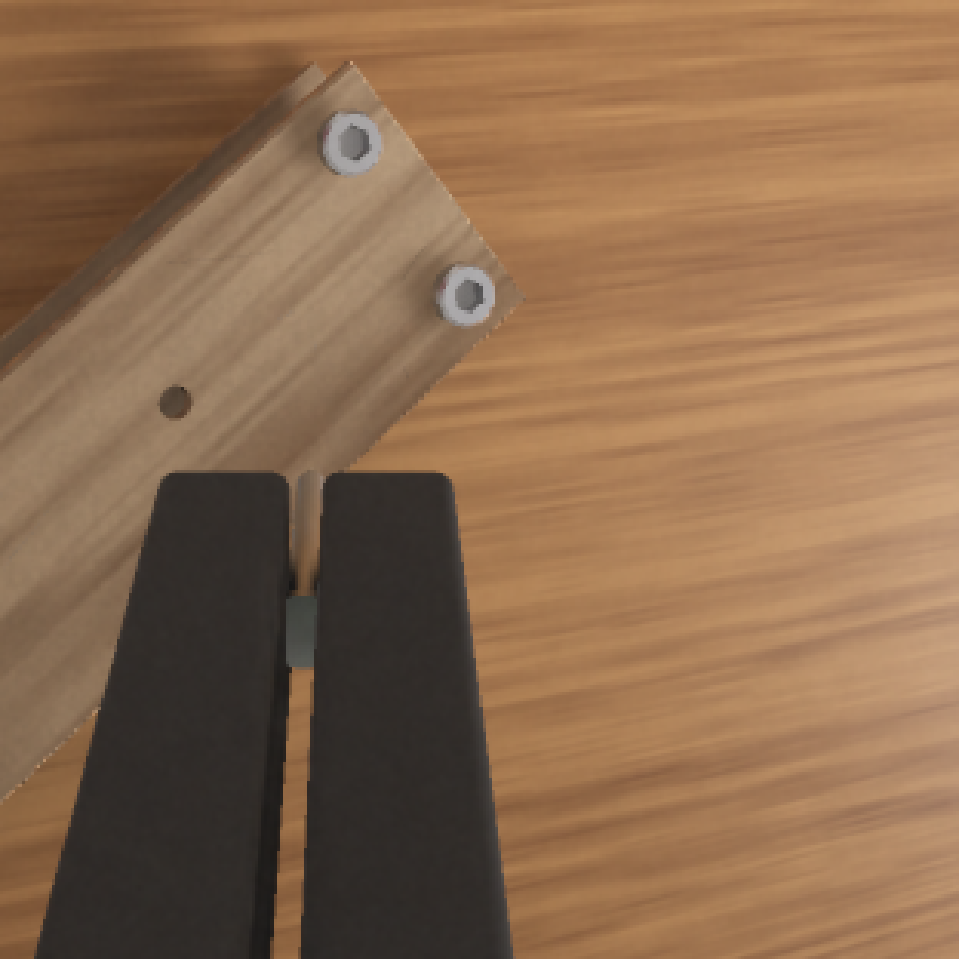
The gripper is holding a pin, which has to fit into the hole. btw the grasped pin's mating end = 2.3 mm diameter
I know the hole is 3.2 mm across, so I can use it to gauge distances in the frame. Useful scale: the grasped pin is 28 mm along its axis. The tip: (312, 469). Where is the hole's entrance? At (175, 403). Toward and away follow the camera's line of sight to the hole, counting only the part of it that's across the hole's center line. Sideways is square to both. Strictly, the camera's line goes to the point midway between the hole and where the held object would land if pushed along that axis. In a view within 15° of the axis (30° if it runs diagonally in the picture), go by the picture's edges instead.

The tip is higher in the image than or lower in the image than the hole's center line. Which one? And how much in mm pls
0.3 mm lower

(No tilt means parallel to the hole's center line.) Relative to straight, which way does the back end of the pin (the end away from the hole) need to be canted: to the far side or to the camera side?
Far side

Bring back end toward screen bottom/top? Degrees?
Toward screen top, 20°
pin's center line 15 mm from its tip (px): (307, 547)
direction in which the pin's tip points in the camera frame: [0.00, -0.31, 0.95]
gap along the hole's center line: 33.6 mm
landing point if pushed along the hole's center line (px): (175, 407)
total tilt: 26 degrees
